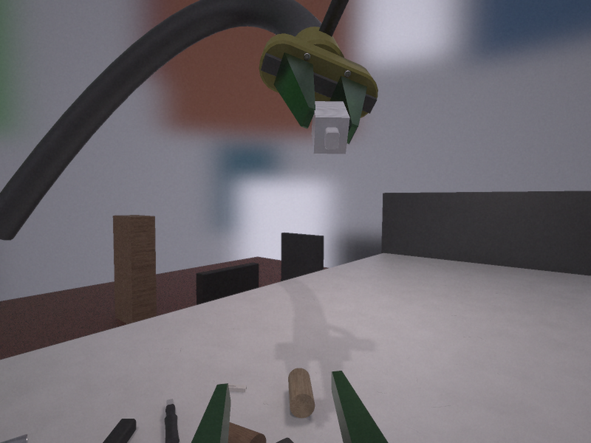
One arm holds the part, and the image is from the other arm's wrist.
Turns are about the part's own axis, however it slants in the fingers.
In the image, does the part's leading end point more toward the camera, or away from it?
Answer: toward

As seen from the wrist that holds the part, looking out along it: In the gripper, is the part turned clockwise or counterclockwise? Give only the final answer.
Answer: clockwise

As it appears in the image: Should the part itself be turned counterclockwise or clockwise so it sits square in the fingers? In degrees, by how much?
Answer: clockwise, 20.0°

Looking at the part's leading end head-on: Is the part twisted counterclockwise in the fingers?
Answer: yes
